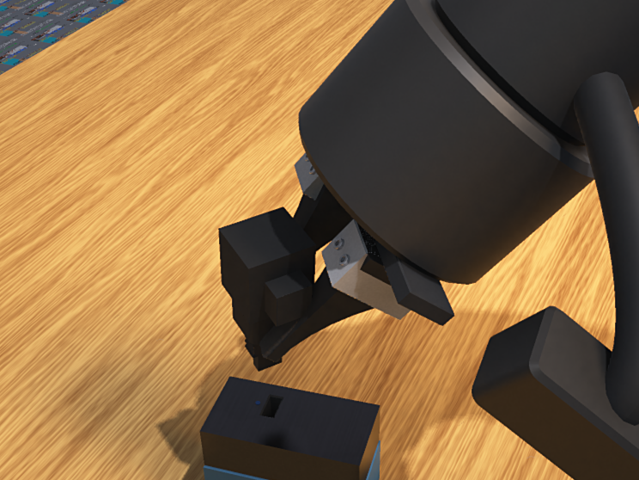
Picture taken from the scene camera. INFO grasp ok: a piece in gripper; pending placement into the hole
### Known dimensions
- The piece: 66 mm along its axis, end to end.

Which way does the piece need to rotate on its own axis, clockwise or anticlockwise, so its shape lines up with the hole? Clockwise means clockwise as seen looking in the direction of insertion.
anticlockwise
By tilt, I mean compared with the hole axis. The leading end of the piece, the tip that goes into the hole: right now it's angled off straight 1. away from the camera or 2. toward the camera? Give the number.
1
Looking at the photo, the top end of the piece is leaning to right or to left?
right
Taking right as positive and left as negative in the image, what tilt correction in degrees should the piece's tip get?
2°
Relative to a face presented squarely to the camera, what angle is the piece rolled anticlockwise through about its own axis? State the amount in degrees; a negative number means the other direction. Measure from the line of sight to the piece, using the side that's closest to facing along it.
27
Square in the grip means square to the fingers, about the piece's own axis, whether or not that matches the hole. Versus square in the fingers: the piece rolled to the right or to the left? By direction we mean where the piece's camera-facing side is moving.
right
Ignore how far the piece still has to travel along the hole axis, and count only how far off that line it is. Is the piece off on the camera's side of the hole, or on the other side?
the other side
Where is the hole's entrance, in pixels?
(271, 406)
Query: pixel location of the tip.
(267, 363)
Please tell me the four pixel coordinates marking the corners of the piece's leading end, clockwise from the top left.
(253, 364), (276, 355), (281, 362), (258, 371)
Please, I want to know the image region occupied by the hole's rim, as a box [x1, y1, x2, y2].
[261, 395, 282, 416]
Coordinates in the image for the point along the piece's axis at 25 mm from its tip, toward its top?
(267, 319)
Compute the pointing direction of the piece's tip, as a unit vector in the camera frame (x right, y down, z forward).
[0.03, 0.71, 0.70]
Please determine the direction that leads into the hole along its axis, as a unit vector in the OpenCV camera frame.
[0.07, 0.80, 0.60]
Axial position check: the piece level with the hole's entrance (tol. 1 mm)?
no
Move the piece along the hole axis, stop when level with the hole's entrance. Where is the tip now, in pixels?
(270, 401)
